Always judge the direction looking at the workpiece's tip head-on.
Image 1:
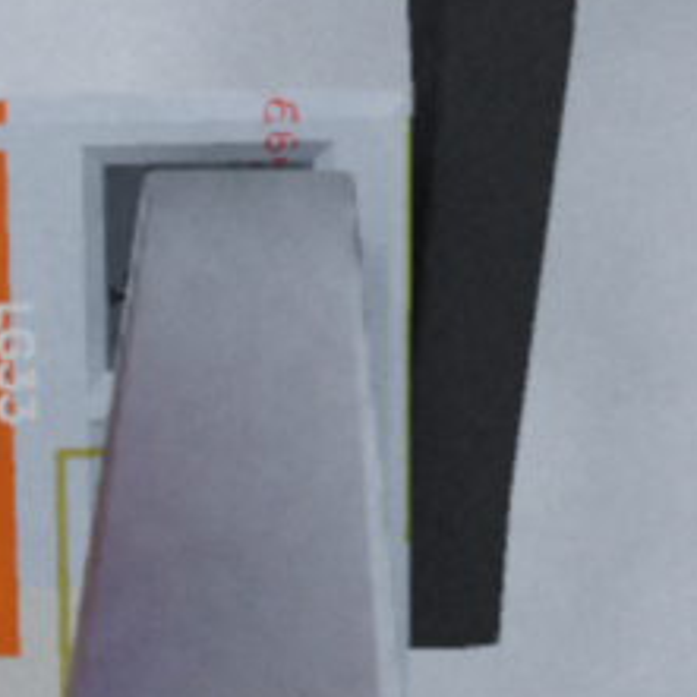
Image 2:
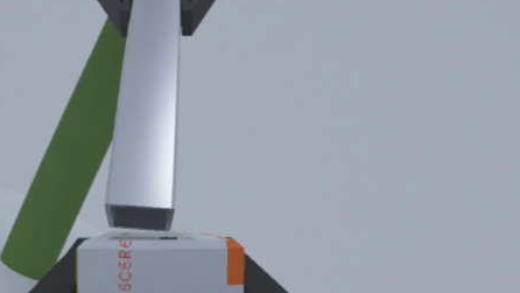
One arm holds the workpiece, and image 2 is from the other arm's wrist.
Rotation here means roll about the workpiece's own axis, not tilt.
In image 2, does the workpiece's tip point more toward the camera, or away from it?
toward
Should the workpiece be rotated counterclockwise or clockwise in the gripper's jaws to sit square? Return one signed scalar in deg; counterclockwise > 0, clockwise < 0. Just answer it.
3.5
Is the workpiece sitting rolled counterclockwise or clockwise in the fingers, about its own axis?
clockwise
